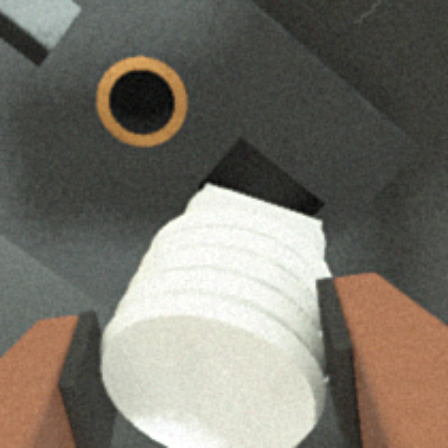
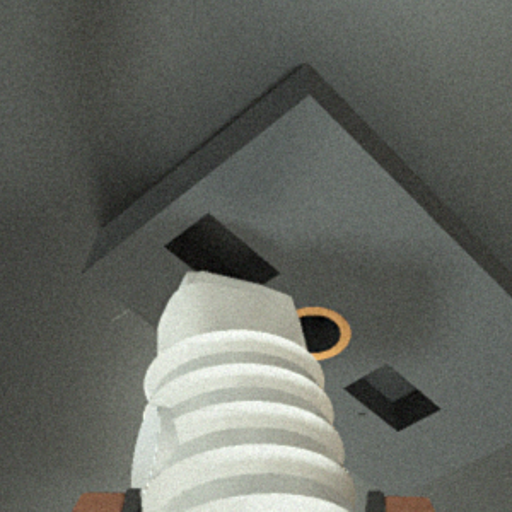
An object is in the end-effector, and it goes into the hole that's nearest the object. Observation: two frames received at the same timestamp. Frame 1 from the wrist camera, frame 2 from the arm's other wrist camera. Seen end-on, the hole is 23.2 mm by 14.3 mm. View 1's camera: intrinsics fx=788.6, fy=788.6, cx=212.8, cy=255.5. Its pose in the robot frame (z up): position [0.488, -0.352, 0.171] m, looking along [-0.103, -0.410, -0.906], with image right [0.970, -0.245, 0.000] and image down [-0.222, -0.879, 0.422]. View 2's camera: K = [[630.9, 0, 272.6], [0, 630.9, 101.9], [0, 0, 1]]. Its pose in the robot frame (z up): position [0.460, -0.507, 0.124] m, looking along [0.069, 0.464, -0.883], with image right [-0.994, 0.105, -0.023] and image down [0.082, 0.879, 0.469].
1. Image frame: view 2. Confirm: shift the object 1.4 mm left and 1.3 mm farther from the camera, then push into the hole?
No. Swing the object's tail end 10 degrees left and 3 degrees farther from the camera, pivoting on its leading end. Turn it 23 degrees clockwise, as seen from its tail end. Then make that move, and push it straight in.

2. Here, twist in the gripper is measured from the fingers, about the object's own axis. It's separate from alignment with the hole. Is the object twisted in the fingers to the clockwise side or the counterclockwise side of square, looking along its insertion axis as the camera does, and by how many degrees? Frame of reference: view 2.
the clockwise side, 25 degrees
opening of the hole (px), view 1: (261, 196)
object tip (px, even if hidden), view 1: (257, 221)
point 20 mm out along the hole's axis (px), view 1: (267, 233)
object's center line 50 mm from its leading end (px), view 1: (213, 370)
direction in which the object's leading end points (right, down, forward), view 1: [0.17, -0.46, 0.87]
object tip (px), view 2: (225, 291)
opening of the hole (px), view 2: (222, 260)
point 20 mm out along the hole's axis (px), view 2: (213, 329)
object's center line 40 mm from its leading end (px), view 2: (248, 474)
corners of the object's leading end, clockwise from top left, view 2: (203, 271), (259, 284), (245, 310), (190, 299)
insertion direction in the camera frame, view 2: [0.02, -0.47, 0.88]
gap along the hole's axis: 10.8 mm
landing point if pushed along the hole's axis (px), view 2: (229, 256)
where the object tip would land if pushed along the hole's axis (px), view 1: (254, 201)
